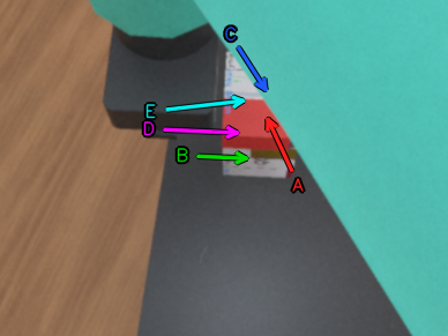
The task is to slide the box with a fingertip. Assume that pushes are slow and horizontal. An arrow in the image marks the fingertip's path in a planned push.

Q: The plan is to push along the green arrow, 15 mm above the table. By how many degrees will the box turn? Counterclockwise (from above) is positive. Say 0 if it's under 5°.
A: 13
